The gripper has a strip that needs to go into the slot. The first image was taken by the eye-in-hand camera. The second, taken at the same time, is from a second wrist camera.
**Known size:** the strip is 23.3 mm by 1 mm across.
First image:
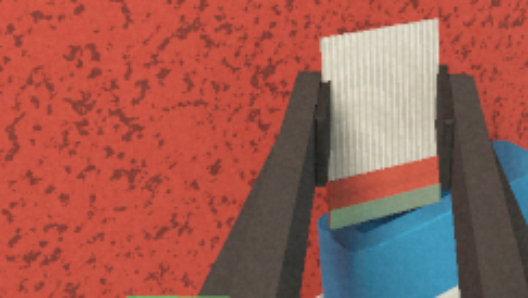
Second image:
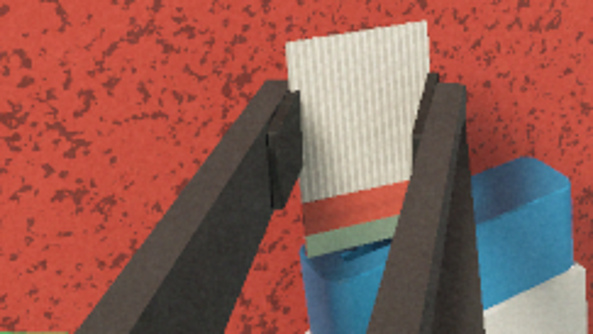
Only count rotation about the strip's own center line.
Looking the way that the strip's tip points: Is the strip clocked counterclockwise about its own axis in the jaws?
yes
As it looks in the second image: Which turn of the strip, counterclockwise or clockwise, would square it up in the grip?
clockwise
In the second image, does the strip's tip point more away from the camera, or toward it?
away
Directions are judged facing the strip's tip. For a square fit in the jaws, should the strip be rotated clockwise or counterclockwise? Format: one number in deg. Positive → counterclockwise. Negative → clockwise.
26
